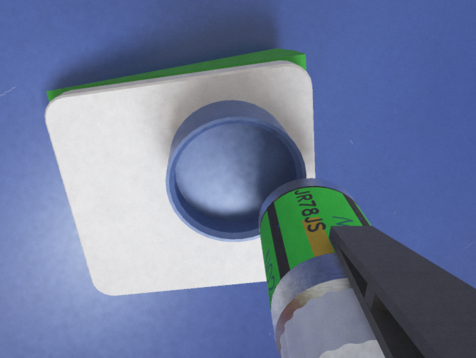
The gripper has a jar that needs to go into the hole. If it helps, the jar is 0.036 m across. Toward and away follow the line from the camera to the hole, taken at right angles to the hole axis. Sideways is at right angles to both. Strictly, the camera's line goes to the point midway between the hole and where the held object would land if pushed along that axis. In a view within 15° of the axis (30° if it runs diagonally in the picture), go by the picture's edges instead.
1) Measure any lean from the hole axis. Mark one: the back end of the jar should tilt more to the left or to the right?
right

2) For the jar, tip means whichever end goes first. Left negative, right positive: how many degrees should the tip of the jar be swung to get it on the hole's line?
-4.9°

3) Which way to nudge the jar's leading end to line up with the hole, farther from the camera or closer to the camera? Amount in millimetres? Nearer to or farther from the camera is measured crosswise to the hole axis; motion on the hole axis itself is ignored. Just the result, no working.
Closer, 23.2 mm

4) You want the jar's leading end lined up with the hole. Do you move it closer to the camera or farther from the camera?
Closer

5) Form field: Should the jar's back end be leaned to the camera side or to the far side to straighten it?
The back end should be leaned 2.6° to the far side.

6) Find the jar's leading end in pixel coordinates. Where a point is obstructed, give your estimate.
(306, 218)

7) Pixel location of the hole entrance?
(235, 183)

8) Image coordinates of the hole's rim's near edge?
(212, 129)

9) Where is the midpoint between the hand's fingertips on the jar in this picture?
(339, 292)

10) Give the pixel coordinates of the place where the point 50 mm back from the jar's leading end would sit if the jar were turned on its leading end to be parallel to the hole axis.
(376, 347)

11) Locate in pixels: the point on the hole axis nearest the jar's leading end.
(235, 185)

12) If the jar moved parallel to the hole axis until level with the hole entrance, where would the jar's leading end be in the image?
(305, 216)
